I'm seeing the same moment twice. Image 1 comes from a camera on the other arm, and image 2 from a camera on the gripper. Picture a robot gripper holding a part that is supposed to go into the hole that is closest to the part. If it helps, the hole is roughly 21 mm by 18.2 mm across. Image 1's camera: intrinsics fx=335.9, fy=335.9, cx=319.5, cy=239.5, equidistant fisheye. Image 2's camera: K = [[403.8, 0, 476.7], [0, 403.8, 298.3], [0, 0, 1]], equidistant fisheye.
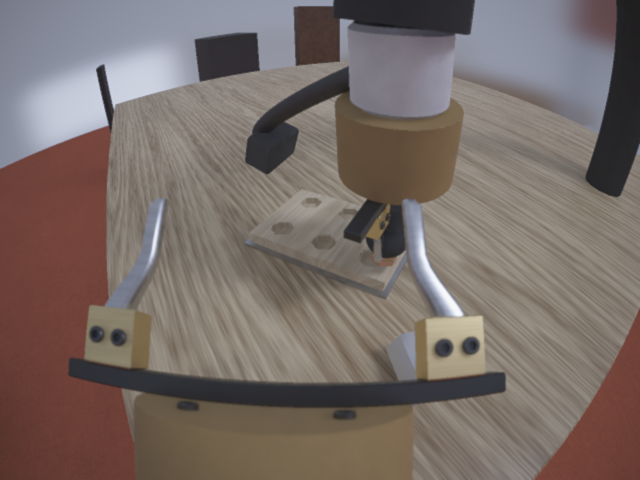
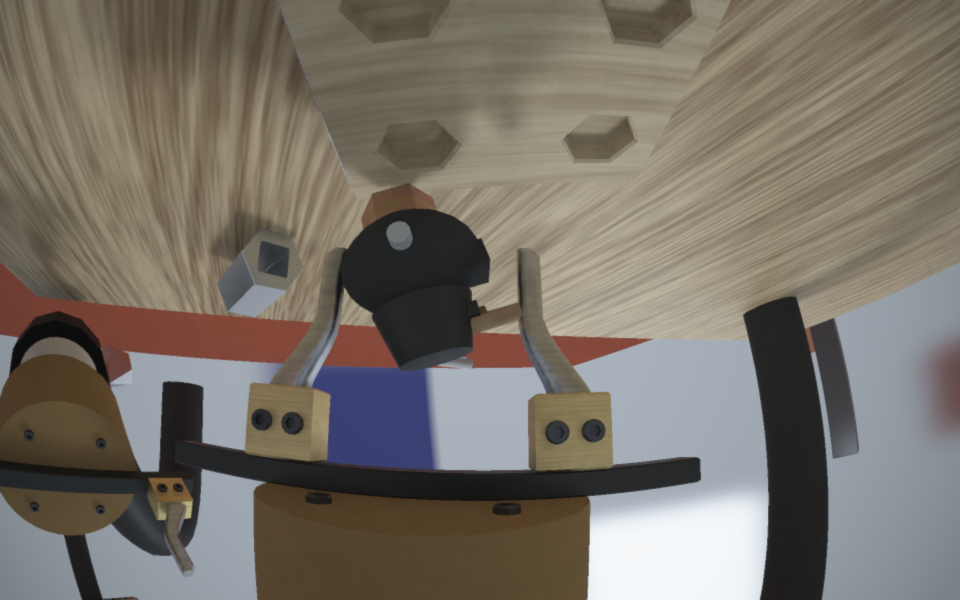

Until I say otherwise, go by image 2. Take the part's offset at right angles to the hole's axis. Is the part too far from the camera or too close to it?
Too far from the camera, by 13.1 mm.

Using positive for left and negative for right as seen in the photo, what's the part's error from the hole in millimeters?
+5.7 mm

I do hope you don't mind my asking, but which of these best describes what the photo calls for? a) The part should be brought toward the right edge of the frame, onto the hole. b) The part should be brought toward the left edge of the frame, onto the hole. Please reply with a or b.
a

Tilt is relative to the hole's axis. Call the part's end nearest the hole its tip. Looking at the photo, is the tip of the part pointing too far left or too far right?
It's pointing too far left.
